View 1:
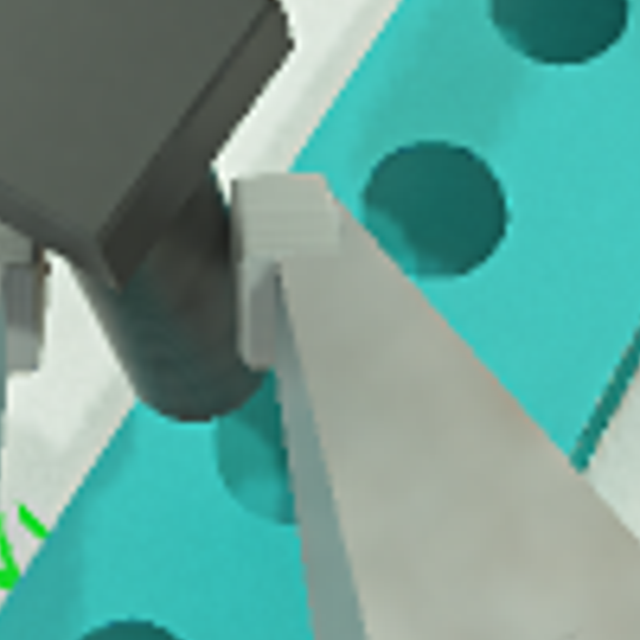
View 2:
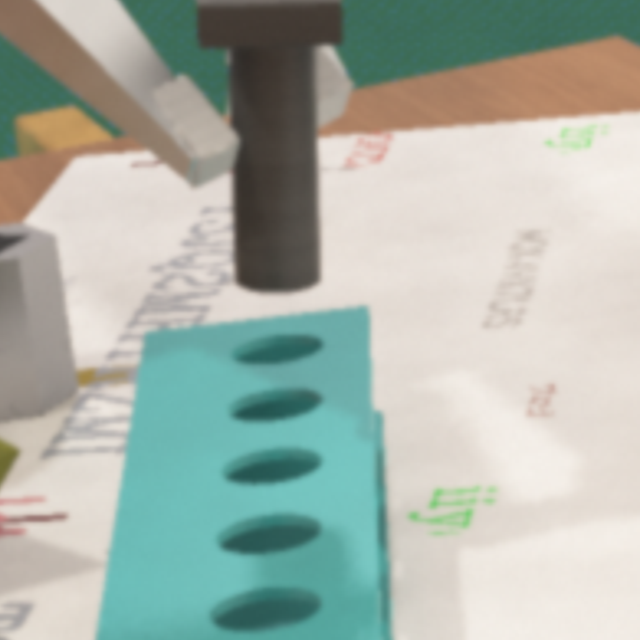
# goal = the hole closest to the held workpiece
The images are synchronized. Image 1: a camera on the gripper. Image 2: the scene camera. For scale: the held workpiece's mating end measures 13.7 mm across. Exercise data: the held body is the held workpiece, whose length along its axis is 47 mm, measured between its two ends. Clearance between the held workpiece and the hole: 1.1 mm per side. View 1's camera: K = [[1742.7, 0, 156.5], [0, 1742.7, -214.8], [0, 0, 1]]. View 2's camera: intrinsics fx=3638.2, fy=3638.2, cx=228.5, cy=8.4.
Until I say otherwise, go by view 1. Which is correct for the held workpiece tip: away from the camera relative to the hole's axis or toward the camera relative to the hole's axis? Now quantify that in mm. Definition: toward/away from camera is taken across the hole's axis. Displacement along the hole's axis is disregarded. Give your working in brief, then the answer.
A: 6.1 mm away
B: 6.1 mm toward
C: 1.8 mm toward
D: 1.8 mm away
View 1: leading end at (198,346), hole at (291,441)
View 2: leading end at (278,279), hole at (272,466)
Let g be the gap along the axis, d the offset away from view 1's camera, and s the offset to the right in view 1
s ≈ -5.3 mm
In view 1 it looks 9.9 mm out along the axis: 0.29 g + 0.96 d + 0.05 s = 9.9
In view 2 it looks 28.3 mm out along the axis: 0.94 g - 0.22 d - 0.25 s = 28.3
Solving: g = 29.1 mm, d = 1.8 mm
Answer: D
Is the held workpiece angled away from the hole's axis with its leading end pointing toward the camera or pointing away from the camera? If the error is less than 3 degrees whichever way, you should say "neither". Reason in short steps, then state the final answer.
Leading end at (198,346)
30 mm back along its center line: (123,176)
If it were straight, that would be at (144,210)
The difference has a component of 40.4 px away from the camera
At about 12.2 px/mm, that's 40.4 / 12.2 = 3.3 mm
Its rear end leans asin(3.3 / 30) = 6° that way, so its leading end points toward the camera
Answer: toward
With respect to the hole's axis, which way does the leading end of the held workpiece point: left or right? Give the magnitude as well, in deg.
right, 1 degree
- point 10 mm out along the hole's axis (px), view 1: (282,411)
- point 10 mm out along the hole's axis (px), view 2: (263,405)
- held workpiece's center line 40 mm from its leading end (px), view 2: (271,30)
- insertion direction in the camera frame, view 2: [0.13, 0.97, 0.22]
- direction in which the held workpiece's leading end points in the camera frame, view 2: [0.03, 0.96, 0.27]
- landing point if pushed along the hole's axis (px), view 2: (301,455)
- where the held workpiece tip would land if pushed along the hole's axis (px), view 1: (236,444)
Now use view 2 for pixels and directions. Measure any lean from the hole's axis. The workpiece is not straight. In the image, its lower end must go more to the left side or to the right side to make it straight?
right
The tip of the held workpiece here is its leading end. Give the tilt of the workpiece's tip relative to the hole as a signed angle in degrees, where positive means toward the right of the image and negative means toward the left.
-6°
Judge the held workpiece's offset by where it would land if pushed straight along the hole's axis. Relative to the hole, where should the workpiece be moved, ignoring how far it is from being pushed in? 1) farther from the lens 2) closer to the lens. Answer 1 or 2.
2
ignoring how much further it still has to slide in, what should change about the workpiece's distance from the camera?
make it closer
